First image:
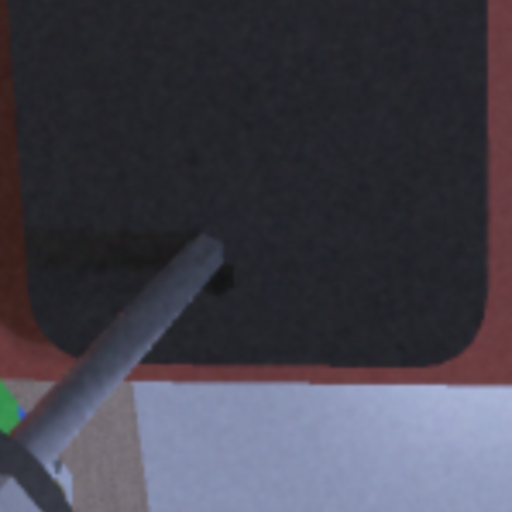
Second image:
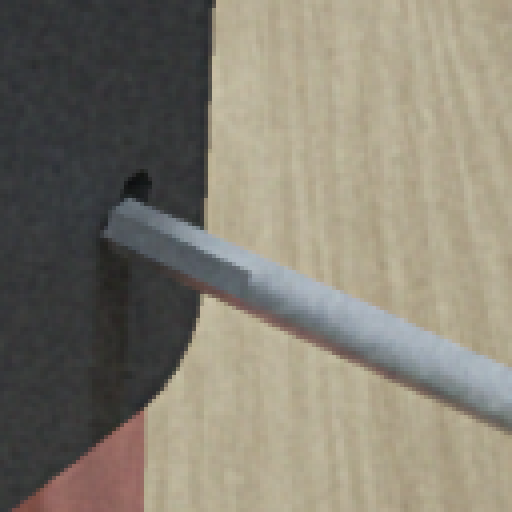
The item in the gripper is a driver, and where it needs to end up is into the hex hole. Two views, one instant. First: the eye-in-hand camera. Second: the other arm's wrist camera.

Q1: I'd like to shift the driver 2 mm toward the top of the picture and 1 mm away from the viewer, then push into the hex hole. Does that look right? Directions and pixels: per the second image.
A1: Not yet. Tilt the driver's rear end 4° toward the viewer, pivoting on its tip. Then make that move, and guide it straight in.
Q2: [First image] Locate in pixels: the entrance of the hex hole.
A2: (215, 276)
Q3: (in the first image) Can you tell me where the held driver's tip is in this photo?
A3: (206, 252)
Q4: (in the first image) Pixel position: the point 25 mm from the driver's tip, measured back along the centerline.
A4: (144, 321)
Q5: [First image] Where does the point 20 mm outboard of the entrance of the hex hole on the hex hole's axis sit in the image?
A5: (183, 321)
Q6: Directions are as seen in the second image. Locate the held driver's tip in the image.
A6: (116, 222)
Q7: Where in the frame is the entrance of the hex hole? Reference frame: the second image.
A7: (134, 197)
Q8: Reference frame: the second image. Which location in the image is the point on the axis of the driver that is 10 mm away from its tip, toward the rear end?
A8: (258, 287)
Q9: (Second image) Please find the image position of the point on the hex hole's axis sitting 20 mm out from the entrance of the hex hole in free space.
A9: (423, 316)
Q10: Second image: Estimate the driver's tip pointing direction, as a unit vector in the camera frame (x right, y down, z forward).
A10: [-0.78, -0.33, 0.54]
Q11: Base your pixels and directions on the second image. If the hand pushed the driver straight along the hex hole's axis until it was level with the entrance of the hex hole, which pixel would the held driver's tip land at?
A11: (112, 221)
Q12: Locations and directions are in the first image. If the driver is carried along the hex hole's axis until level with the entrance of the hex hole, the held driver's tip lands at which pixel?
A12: (206, 251)
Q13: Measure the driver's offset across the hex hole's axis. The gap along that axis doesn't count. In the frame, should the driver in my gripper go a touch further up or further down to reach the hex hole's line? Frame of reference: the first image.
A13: down
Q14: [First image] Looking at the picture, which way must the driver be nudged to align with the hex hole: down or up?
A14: Down
